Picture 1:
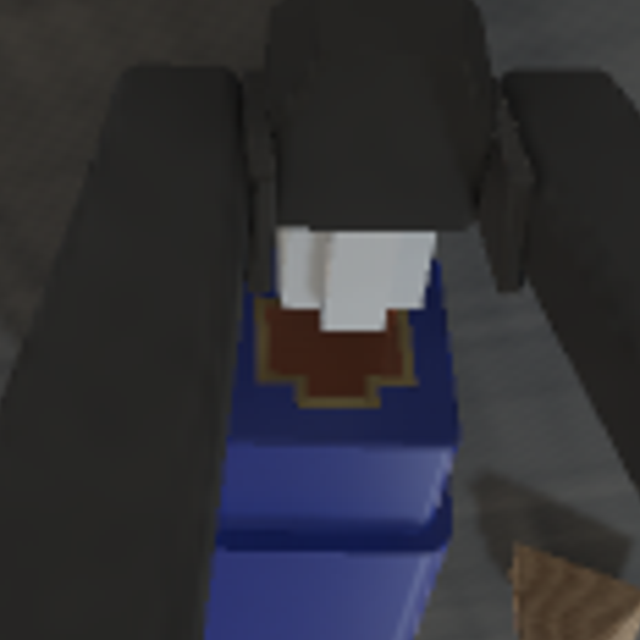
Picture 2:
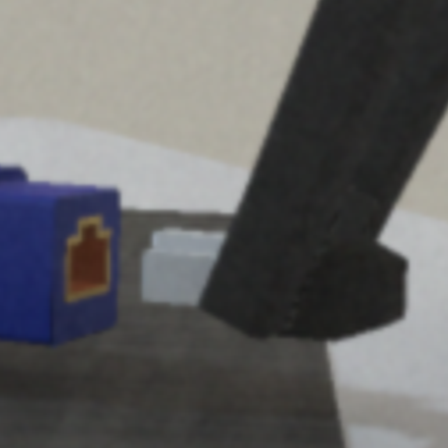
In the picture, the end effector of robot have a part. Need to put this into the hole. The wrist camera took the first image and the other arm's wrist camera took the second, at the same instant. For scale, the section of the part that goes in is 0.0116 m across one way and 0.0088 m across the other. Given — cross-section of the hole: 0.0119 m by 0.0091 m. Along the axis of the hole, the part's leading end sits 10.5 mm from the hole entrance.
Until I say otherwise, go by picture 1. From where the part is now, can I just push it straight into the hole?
Yes. It's lined up and straight, so guide it straight in.
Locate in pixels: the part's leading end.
(347, 276)
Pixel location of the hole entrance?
(333, 341)
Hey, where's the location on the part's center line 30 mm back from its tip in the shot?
(384, 43)
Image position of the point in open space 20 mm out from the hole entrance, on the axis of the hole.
(363, 208)
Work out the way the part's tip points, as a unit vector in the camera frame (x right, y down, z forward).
[-0.01, 0.68, 0.74]
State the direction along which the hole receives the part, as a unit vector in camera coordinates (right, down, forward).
[-0.05, 0.68, 0.73]
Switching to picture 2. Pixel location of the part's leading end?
(157, 270)
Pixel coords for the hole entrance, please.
(88, 265)
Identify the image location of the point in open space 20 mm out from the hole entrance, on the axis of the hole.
(222, 278)
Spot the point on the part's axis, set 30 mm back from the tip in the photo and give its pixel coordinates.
(371, 289)
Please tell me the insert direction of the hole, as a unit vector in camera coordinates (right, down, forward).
[-0.92, -0.07, 0.40]
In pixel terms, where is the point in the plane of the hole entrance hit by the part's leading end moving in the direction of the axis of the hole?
(88, 264)
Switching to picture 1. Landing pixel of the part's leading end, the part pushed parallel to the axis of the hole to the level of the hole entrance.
(333, 342)
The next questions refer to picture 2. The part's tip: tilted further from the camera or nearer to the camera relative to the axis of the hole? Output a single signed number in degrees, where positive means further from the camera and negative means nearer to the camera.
-2.0
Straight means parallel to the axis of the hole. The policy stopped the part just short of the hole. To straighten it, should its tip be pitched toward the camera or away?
Its tip should be pitched away from the camera.
